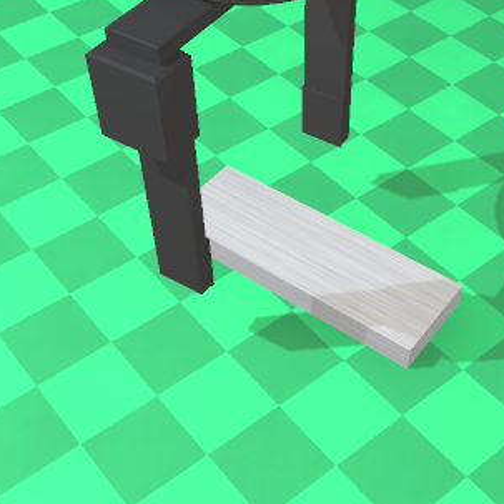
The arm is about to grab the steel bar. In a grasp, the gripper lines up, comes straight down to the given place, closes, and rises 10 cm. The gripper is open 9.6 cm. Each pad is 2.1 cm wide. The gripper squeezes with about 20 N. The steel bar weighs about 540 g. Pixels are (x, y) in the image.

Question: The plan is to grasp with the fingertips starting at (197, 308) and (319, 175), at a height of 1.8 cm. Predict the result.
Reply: The fingers miss it, and close on air.
